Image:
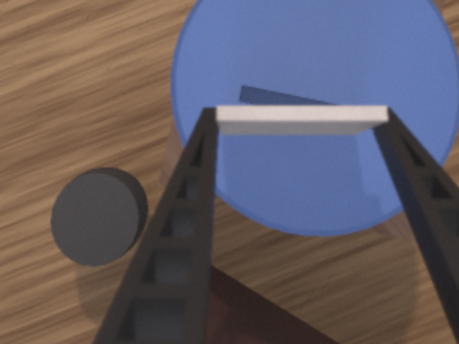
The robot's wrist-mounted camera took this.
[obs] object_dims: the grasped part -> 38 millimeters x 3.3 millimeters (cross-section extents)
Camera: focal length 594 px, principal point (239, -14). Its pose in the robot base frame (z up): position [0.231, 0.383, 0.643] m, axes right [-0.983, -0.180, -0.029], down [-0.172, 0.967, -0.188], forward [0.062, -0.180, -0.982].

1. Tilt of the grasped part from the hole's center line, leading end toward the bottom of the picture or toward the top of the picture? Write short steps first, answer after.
Leading end at (288, 129)
30 mm back along its center line: (297, 117)
If it were straight, that would be at (294, 134)
The difference has a component of 17.2 px toward the top of the picture
At about 4.33 px/mm, that's 17.2 / 4.33 = 4.0 mm
Its tail end leans asin(4.0 / 30) = 8° that way, so its leading end points toward the bottom of the picture
Answer: Down

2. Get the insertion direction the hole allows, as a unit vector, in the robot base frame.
[0.00, 0.00, -1.00]

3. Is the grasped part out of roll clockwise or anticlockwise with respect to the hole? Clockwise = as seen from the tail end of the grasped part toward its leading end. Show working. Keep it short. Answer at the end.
Across its leading end, its midline runs from (221, 129) to (354, 129)
Matched to the hole, that would run from (223, 115) to (354, 142)
So it's rolled about 12° anticlockwise
Answer: Anticlockwise

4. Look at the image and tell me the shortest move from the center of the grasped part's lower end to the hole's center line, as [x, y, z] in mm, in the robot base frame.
[-4.4, -7.0, 0.0]

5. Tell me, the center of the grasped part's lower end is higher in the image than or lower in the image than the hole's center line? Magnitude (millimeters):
Lower, 6.1 mm

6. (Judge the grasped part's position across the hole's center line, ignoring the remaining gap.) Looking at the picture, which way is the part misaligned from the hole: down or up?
Down

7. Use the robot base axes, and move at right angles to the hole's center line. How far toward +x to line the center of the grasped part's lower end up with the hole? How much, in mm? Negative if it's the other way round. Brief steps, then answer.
Move to the right ≈ 5.6 mm, along [-0.98, -0.18, 0.00]
Move toward the bottom of the picture ≈ -6.1 mm, along [-0.18, 0.98, 0.00]
x: 5.6 × -0.98 + -6.1 × -0.18 = -4.4 mm
Answer: -4.4

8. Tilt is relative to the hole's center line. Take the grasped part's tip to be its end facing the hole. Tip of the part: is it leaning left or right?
Left.

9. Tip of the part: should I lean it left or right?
Right.

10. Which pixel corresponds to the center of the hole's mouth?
(307, 107)

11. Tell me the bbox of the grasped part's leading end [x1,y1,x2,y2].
[221, 123, 354, 135]

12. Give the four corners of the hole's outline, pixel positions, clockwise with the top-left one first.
(241, 85), (376, 112), (373, 129), (238, 101)

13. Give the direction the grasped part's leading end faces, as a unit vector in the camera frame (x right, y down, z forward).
[0.00, 0.32, 0.95]

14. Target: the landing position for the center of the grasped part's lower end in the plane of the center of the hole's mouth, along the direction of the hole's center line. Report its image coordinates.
(288, 128)
